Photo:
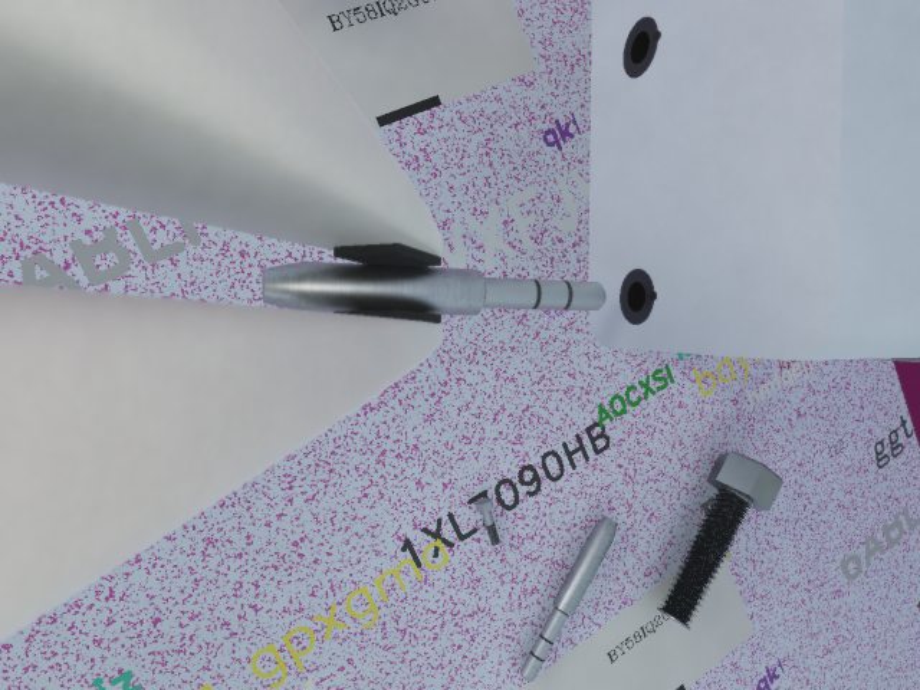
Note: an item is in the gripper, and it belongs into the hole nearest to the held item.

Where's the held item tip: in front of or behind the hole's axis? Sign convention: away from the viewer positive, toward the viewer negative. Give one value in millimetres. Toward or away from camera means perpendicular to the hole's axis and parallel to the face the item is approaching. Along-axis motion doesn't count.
3.3
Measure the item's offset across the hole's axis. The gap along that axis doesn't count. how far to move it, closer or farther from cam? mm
closer, 3.3 mm
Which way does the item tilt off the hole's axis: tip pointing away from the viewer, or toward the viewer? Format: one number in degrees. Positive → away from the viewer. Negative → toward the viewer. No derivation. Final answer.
1
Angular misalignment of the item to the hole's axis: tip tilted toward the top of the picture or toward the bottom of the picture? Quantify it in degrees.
0 degrees
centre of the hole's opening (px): [636, 296]
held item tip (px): [600, 296]
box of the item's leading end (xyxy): [594, 286, 605, 306]
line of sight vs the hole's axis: 54 degrees
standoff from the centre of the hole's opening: 7.3 mm
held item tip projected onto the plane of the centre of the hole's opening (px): [627, 297]
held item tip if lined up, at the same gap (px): [608, 296]
